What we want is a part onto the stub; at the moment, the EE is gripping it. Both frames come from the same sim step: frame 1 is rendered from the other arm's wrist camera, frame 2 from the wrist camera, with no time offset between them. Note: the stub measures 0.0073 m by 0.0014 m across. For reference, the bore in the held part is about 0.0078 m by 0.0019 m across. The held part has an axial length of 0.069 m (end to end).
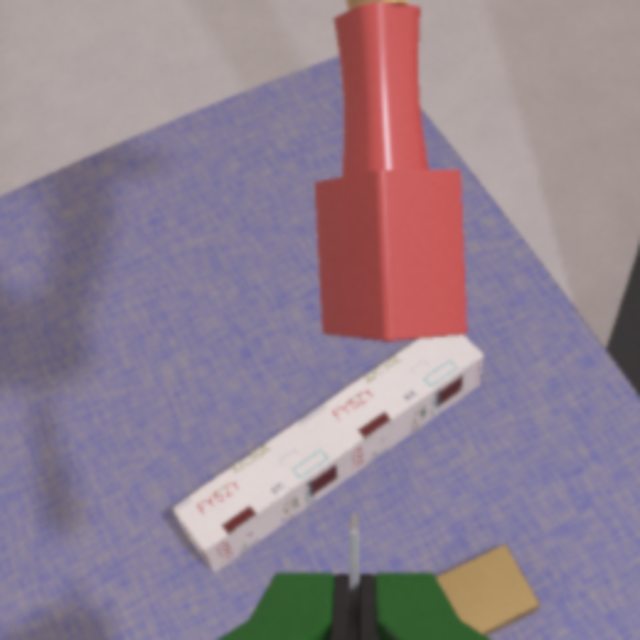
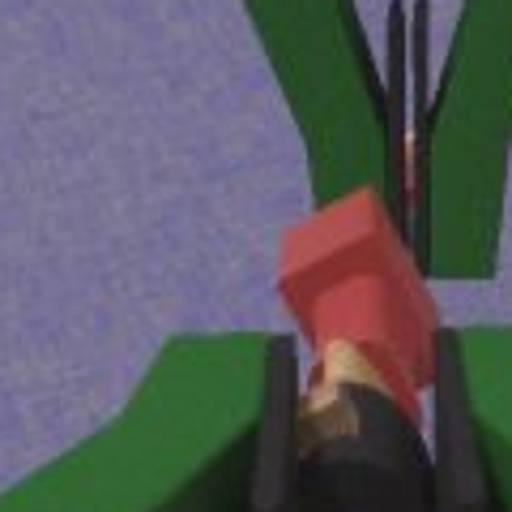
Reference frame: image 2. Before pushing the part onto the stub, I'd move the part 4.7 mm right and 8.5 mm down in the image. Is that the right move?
Not yet. Tilt the part's tail end 2.9° left and 4.6° up in the image, pivoting on its leading end. Roll it 27.8° clockwise, as seen from its tail end. Then make that move, and guide it straight on.

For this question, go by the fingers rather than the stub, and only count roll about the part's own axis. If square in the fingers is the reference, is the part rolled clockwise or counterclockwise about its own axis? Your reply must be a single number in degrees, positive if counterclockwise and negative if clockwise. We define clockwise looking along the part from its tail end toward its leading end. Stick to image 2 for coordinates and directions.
+27.0

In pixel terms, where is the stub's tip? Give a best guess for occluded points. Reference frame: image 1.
(354, 521)

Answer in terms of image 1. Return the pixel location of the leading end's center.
(392, 334)

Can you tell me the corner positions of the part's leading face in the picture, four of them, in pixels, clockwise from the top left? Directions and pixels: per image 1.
(319, 334), (397, 327), (470, 334), (386, 342)

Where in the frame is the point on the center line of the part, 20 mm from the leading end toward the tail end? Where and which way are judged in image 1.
(384, 169)

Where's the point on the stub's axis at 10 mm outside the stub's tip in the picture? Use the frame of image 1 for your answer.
(354, 451)

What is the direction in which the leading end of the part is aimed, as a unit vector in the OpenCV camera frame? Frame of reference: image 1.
[0.05, 0.98, 0.21]

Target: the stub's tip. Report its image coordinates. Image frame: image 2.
(408, 295)

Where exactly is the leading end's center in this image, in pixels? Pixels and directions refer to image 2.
(362, 274)

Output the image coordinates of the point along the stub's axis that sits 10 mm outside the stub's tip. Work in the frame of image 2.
(407, 313)

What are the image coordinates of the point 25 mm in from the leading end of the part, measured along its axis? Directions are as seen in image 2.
(364, 348)

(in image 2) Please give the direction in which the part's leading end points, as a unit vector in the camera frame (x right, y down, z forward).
[0.01, -0.23, 0.97]

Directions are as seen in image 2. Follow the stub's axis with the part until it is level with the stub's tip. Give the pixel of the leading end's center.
(371, 228)

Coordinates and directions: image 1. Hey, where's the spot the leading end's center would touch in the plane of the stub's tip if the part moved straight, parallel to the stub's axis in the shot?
(390, 544)
